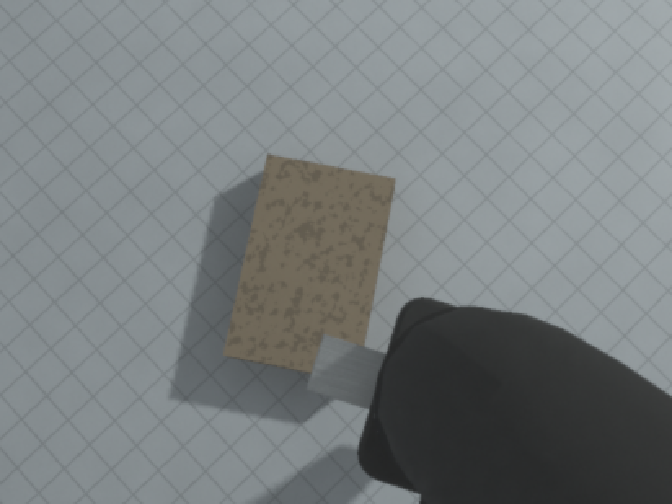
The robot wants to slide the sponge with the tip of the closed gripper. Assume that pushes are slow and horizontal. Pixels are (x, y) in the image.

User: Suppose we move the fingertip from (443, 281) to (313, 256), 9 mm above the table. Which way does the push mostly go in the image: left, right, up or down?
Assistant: left

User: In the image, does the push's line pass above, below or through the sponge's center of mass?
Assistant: Above it

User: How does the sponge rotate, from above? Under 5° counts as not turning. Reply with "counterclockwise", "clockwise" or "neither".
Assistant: counterclockwise
